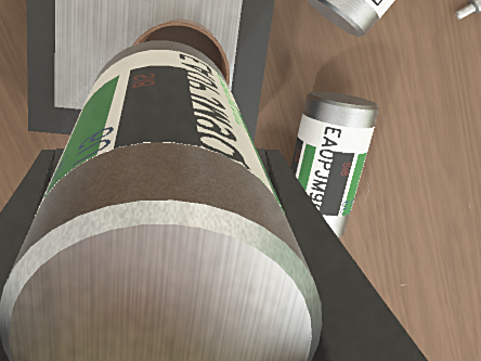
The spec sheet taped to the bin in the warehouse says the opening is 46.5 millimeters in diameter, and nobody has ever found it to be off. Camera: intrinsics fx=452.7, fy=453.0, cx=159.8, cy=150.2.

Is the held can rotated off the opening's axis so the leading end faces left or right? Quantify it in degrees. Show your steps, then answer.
Leading end at (160, 109)
50 mm back along its center line: (160, 191)
If it were straight, that would be at (142, 160)
The difference has a component of 17.5 px right
At about 4.63 px/mm, that's 17.5 / 4.63 = 3.8 mm
Its back end leans asin(3.8 / 50) = 4° that way, so its leading end points left
=> Left, 4°

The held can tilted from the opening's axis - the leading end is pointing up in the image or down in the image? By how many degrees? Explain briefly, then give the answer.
Leading end at (160, 109)
50 mm back along its center line: (160, 191)
If it were straight, that would be at (142, 160)
The difference has a component of 31.6 px down in the image
At about 4.36 px/mm, that's 31.6 / 4.36 = 7.2 mm
Its back end leans asin(7.2 / 50) = 8° that way, so its leading end points up in the image
=> Up, 8°

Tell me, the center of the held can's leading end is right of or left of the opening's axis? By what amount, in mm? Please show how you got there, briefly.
Leading end at (160, 109), opening at (175, 77)
Gap along the axis ≈ 68.4 mm
Pushed straight in, it lands at (171, 78)
Its miss has a component of 4.2 px left
Scale that way ≈ 2.17 px/mm
Offset = 4.2 / 2.17 = 1.9 mm
=> Left, 1.9 mm
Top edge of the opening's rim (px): (176, 25)
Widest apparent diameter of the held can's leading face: 128 px
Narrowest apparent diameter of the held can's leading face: 120 px
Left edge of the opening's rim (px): (125, 77)
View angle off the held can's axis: 21°
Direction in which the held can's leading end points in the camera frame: [0.00, -0.44, 0.90]
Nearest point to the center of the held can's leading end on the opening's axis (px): (166, 109)
